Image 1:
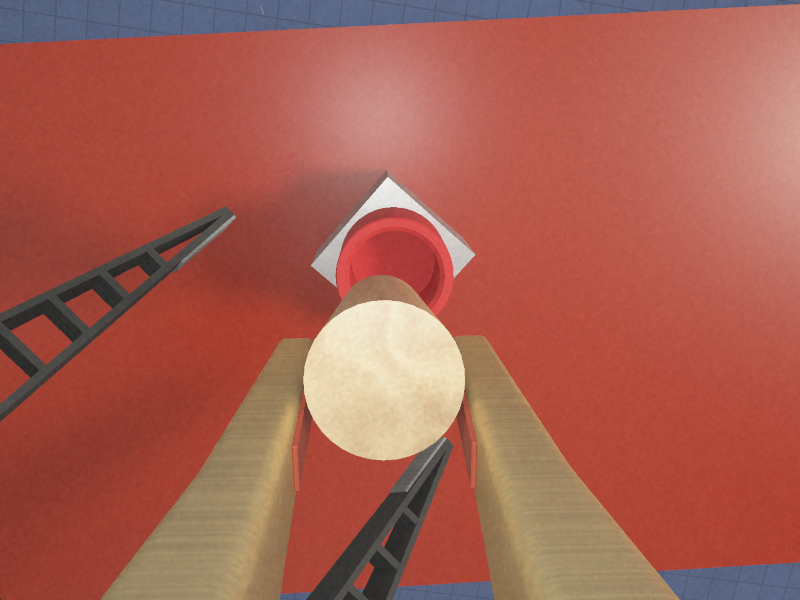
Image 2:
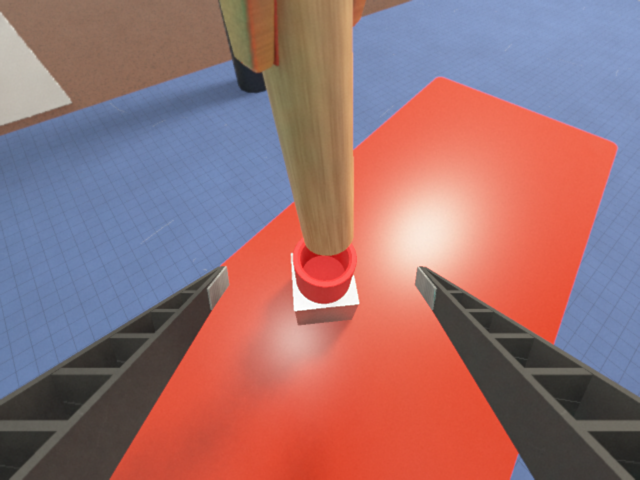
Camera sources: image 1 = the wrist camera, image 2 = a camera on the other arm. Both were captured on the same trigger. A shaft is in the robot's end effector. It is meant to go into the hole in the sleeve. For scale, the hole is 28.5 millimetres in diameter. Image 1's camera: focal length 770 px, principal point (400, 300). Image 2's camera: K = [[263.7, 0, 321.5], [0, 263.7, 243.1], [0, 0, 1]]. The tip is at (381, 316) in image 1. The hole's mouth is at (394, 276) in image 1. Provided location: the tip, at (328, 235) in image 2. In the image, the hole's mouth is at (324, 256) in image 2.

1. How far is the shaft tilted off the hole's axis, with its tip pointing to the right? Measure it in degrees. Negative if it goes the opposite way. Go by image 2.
7.4
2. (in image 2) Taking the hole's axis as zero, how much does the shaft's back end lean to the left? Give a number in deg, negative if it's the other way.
7.4
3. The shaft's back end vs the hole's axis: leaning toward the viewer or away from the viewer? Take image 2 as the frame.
Away
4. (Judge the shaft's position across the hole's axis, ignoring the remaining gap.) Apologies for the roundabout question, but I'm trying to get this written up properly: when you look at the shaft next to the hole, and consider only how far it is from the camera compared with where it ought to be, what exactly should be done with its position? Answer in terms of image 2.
Move it farther from the camera
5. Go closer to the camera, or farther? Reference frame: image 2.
Farther.
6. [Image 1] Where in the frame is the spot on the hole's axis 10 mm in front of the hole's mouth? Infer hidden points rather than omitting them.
(395, 283)
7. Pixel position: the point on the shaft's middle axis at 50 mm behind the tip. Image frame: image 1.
(382, 338)
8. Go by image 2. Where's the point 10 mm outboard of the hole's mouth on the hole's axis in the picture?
(325, 247)
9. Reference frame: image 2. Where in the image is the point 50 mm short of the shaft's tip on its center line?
(315, 131)
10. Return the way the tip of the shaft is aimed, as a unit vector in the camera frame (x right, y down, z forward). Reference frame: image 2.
[0.10, 0.61, 0.79]
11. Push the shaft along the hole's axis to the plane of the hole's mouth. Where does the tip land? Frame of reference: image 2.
(325, 266)
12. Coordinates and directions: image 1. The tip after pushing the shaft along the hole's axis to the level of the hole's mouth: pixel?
(381, 290)
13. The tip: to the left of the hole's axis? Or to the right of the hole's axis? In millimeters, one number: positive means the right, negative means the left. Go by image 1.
-4.3
